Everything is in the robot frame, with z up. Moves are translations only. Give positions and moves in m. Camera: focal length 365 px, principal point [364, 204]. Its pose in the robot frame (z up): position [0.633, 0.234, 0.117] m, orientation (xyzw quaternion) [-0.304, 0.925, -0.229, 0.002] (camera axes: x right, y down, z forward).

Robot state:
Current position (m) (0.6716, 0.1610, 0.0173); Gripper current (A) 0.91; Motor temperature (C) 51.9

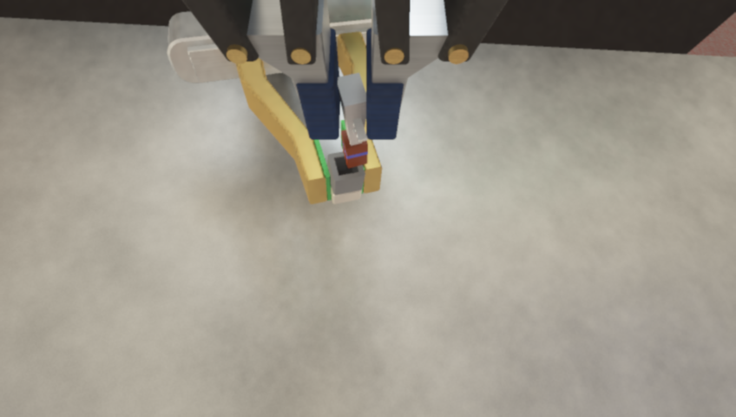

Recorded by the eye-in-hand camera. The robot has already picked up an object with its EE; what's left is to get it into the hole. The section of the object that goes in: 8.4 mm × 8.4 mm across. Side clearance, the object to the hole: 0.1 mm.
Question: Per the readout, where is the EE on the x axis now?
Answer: 0.6716 m
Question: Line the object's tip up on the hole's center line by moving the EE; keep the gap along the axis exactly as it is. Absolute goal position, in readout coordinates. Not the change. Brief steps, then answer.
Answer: Now at (0.6716, 0.1610, 0.0173)
Move by (0.0022, 0.0028, -0.0001)
x: 0.6716 + 0.0022 = 0.6738
y: 0.1610 + 0.0028 = 0.1638
z: 0.0173 - 0.0001 = 0.0172
=> (0.6738, 0.1638, 0.0172)
